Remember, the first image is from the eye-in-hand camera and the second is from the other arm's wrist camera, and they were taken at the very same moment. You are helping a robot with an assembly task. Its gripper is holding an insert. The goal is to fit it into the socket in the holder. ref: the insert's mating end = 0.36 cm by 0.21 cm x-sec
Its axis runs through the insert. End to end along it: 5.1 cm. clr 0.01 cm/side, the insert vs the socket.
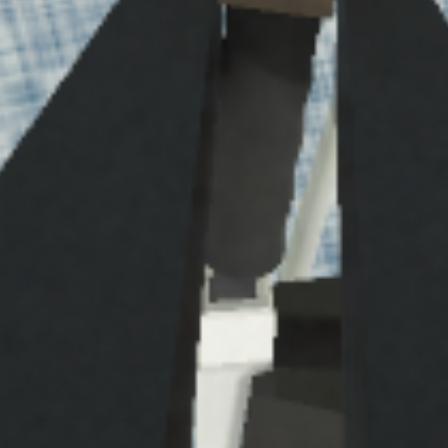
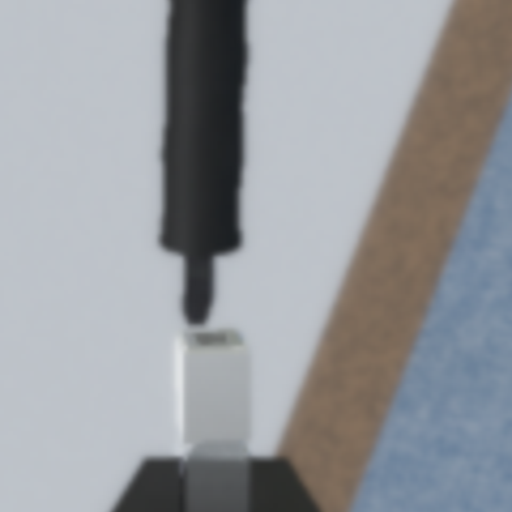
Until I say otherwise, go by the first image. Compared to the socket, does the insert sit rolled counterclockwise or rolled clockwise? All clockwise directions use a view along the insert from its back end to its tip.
clockwise
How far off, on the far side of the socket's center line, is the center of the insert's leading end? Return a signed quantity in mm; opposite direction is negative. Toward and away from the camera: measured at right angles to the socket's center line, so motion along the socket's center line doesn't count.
-1
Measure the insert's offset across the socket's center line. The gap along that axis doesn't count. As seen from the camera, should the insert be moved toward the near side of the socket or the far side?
far
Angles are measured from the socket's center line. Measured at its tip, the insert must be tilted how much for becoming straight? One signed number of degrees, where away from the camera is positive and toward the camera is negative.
+2°
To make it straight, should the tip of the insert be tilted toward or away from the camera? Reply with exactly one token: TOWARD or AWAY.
AWAY
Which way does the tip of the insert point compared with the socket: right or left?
Left
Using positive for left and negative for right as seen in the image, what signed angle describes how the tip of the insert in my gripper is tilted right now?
5°
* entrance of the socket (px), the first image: (232, 286)
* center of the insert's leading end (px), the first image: (232, 290)
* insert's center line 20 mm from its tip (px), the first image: (255, 132)
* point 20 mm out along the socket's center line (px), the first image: (233, 138)
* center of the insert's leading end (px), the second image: (198, 322)
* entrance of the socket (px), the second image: (212, 338)
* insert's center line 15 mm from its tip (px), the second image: (204, 126)
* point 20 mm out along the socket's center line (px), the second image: (209, 73)
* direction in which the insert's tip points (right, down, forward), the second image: [-0.03, 0.98, 0.19]
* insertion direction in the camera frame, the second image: [0.01, 0.99, 0.11]
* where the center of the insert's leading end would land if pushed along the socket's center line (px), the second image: (198, 338)
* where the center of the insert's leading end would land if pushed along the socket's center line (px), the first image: (232, 298)
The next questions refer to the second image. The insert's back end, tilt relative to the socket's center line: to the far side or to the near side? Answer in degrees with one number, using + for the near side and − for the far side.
5
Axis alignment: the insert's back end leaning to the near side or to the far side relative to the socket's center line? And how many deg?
5° to the near side
